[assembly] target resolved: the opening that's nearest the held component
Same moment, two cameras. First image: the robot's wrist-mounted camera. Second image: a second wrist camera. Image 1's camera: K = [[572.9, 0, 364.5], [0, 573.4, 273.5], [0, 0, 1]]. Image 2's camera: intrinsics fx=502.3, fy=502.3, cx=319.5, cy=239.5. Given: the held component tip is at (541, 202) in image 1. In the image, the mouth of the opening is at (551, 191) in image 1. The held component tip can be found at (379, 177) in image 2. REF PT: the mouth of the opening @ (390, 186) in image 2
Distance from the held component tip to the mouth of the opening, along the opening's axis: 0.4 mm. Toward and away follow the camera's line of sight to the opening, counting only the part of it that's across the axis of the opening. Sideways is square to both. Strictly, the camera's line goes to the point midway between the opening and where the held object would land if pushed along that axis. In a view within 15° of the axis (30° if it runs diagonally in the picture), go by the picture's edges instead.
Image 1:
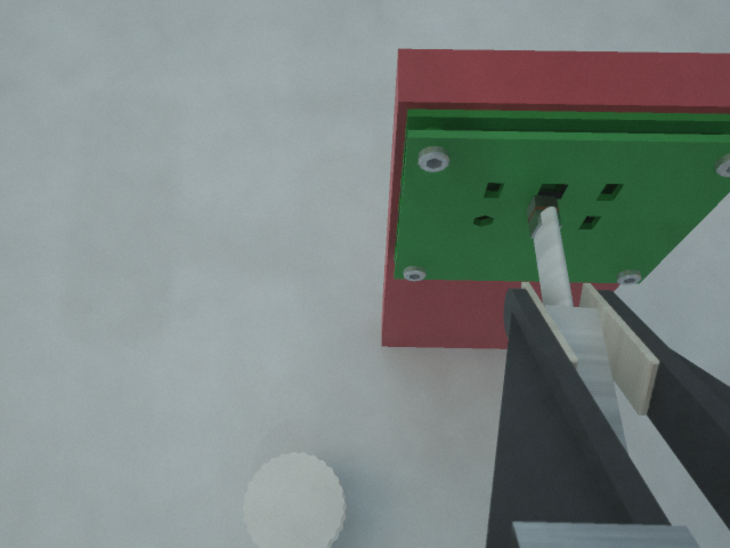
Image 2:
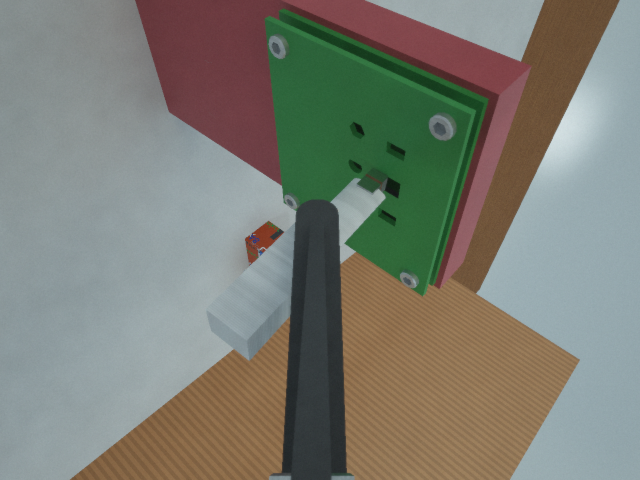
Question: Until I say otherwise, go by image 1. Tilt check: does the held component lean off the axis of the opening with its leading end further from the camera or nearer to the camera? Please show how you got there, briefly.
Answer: If it were straight, the held component would be seen about 58° from end-on
It's seen about 53° from end-on
Its tail end leans 58 - 53 = 5° nearer to the camera, so its leading end points further from the camera
Answer: Further
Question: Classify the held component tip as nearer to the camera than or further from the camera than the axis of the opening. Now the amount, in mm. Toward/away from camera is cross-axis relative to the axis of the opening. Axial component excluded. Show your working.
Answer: Image 1: leading end at (541, 202), opening at (551, 191)
Image 2: leading end at (379, 177), opening at (390, 186)
Let g be the gap along the axis, d the offset away from image 1's camera, and s the offset to the right in image 1
s ≈ -2.5 mm
In image 1 it looks 1.9 mm out along the axis: 0.84 g + 0.55 d + 0.01 s = 1.9
In image 2 it looks -3.8 mm across the axis (down is positive): -0.67 d + 0.74 s = -3.8
Solving: g = 0.4 mm, d = 2.9 mm
Answer: 2.9 mm further
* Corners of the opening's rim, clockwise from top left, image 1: (542, 183), (568, 184), (560, 199), (535, 198)
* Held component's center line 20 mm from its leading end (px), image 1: (553, 278)
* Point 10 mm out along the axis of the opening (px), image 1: (557, 231)
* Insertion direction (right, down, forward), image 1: [0.02, -0.89, 0.45]
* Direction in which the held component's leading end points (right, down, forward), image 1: [0.03, -0.85, 0.52]
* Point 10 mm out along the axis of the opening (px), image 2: (368, 206)
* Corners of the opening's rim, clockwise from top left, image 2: (383, 174), (400, 184), (398, 198), (381, 189)
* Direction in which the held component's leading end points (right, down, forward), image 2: [0.60, -0.62, 0.50]
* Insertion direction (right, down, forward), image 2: [0.67, -0.59, 0.46]
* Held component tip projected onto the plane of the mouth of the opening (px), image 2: (380, 176)
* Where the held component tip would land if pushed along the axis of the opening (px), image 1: (540, 200)
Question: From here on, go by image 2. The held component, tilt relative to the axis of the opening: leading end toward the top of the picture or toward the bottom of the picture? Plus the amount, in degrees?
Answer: 4° up
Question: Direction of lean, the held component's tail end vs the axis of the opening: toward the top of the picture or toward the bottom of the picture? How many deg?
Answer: 4° down
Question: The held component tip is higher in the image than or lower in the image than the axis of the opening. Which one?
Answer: Higher
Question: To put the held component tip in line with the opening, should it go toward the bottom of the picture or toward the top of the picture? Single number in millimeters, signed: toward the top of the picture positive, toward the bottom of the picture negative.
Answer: -3.8
